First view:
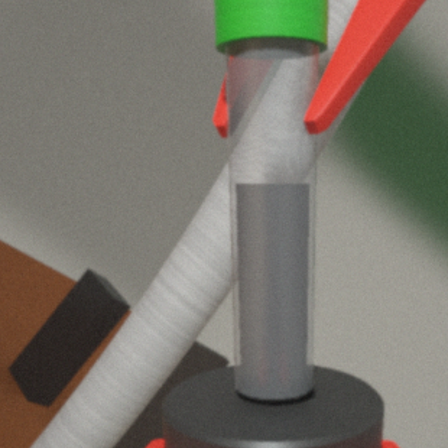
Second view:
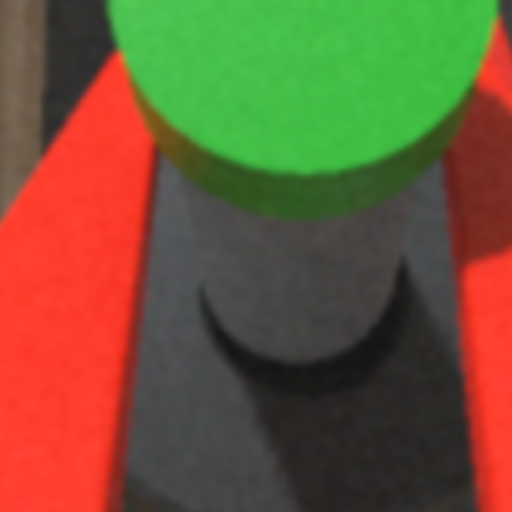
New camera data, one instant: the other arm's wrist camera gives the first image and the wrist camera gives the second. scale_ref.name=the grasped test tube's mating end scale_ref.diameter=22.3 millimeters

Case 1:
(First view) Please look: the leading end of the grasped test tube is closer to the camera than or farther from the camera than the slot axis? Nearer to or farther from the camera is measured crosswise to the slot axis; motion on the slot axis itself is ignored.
closer

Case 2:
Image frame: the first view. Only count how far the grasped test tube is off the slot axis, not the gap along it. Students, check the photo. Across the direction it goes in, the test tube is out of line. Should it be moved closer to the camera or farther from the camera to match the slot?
Farther

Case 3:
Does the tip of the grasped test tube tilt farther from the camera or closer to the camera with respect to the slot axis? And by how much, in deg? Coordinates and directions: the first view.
closer, 1°
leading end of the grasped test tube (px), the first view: (274,388)
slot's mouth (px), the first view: (276,389)
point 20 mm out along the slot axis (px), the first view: (276,323)
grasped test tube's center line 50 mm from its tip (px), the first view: (272,207)
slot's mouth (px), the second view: (305,290)
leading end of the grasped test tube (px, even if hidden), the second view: (297,262)
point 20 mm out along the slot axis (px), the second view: (305,255)
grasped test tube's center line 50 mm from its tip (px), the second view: (300,158)
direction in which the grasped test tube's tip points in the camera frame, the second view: [-0.01, 0.40, 0.91]
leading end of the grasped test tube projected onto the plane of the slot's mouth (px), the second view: (298,265)
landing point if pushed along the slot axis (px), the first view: (274,393)
